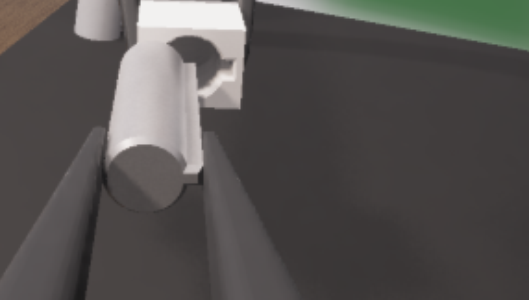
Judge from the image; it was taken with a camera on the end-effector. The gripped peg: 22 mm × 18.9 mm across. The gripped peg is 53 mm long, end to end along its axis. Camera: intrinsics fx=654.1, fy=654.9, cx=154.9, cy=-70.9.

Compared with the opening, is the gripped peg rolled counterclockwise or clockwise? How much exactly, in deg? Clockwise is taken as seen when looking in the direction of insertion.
Counterclockwise, 3 degrees

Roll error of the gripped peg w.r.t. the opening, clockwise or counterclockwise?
Counterclockwise

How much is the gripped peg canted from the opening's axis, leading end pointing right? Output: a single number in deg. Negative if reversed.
0

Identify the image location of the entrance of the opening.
[189, 68]

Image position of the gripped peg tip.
[152, 69]

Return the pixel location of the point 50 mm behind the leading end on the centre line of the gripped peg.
[145, 169]

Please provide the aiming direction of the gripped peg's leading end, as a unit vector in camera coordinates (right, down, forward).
[0.03, -0.23, 0.97]

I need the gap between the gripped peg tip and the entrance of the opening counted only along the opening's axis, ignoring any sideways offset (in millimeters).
0.2 mm

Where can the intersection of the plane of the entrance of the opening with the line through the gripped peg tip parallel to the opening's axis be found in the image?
[152, 68]

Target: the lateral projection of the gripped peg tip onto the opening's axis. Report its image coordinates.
[189, 68]

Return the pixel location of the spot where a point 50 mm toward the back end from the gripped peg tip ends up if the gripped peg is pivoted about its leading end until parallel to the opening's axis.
[147, 171]
